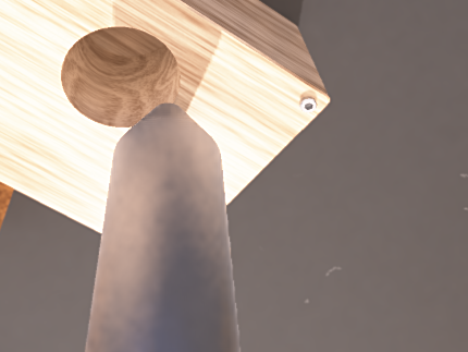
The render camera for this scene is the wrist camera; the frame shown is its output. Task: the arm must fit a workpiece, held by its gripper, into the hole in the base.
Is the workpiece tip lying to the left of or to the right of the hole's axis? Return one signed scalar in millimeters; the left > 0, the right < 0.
-14.8
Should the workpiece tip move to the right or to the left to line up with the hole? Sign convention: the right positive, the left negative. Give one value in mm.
-14.8
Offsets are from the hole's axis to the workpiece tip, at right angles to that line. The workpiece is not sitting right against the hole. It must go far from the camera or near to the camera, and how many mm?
Near to the camera, by 11.7 mm.
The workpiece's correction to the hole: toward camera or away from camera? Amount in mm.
Toward camera, 11.7 mm.
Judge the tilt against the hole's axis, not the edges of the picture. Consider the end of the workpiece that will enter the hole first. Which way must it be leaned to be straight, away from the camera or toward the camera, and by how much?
Away from the camera, 3°
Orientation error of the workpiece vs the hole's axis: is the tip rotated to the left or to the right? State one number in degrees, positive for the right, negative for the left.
1
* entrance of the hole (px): (120, 79)
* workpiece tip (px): (168, 115)
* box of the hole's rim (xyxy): [61, 26, 180, 127]
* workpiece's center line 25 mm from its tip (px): (166, 182)
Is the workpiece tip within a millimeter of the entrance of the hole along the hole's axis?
yes
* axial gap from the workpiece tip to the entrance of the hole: 0.4 mm
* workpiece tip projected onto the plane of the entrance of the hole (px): (168, 115)
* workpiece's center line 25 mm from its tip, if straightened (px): (168, 178)
